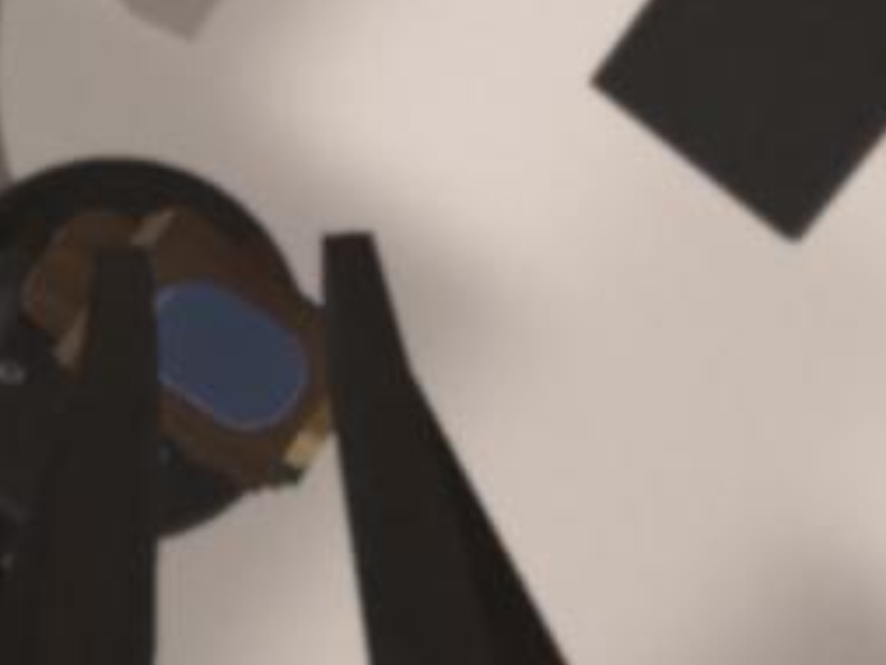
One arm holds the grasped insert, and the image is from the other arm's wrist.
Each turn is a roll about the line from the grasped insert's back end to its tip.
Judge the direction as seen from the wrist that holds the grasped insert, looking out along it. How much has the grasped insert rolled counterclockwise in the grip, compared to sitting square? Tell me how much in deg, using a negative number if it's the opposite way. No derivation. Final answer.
4
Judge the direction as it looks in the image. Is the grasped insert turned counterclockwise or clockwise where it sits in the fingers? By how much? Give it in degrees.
4° clockwise
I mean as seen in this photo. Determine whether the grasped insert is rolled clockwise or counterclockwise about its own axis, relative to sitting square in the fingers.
clockwise
